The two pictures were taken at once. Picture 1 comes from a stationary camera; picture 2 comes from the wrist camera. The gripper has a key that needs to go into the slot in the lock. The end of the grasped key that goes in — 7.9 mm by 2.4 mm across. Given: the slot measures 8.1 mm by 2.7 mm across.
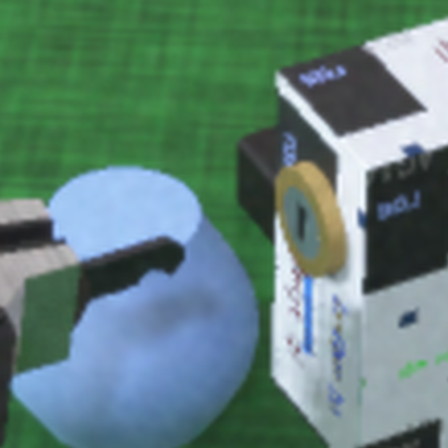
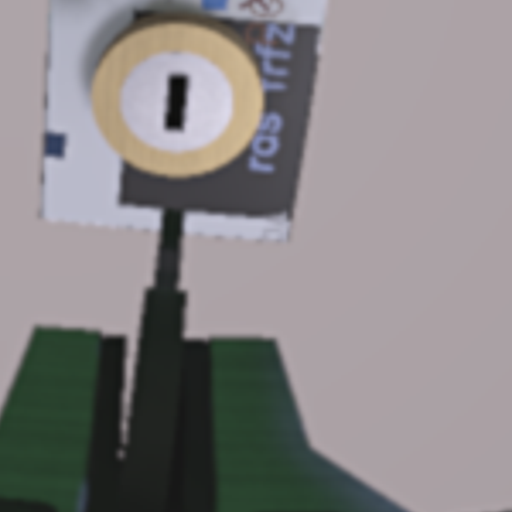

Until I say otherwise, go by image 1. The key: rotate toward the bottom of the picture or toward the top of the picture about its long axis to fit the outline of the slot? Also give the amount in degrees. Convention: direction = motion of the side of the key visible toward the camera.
down, 1°

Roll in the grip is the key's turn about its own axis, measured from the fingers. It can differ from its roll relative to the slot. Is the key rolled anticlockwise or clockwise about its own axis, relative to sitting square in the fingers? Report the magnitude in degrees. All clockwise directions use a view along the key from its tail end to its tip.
0°

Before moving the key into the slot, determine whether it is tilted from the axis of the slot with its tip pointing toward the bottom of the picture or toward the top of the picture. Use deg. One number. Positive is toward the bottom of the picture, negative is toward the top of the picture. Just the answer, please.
0
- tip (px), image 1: (182, 251)
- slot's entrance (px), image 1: (301, 222)
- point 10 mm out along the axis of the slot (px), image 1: (253, 238)
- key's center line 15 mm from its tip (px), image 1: (107, 274)
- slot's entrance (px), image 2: (176, 102)
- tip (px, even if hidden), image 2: (172, 222)
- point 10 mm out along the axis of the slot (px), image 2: (172, 143)
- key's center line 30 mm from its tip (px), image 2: (150, 423)
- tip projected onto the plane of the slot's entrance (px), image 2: (182, 113)
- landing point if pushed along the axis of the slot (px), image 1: (299, 213)

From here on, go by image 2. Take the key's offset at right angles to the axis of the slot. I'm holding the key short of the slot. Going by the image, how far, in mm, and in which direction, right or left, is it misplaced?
0.9 mm, right

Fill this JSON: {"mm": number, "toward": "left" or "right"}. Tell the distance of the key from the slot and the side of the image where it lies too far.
{"mm": 0.9, "toward": "right"}

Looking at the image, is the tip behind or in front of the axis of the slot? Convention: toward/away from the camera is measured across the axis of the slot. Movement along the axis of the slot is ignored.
behind

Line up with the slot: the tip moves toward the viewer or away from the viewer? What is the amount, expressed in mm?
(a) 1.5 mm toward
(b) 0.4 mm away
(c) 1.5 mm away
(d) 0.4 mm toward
a
